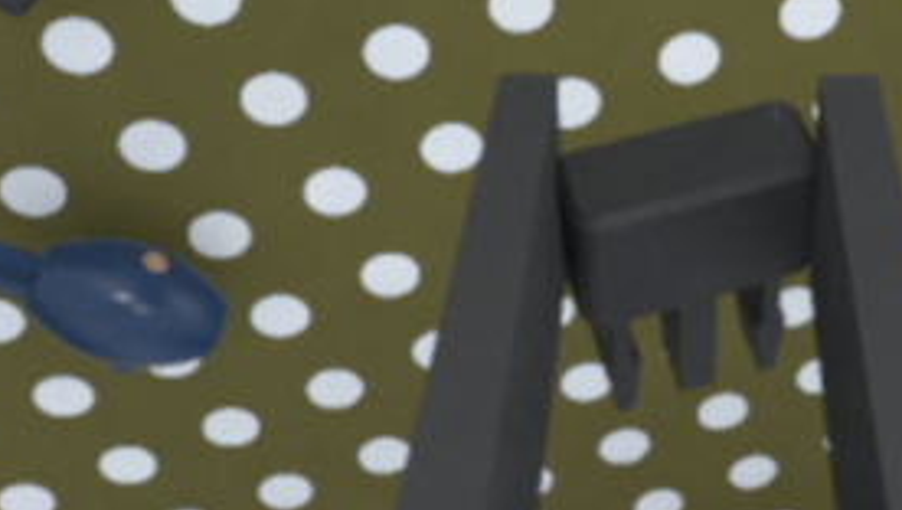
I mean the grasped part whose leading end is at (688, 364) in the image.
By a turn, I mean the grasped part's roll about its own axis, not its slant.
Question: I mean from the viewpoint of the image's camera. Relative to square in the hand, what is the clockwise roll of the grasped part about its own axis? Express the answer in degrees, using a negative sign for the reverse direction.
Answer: -19
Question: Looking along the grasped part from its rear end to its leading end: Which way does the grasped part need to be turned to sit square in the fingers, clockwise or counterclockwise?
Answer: Clockwise
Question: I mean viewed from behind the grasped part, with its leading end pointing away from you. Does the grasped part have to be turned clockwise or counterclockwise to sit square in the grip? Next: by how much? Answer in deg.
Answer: 19° clockwise
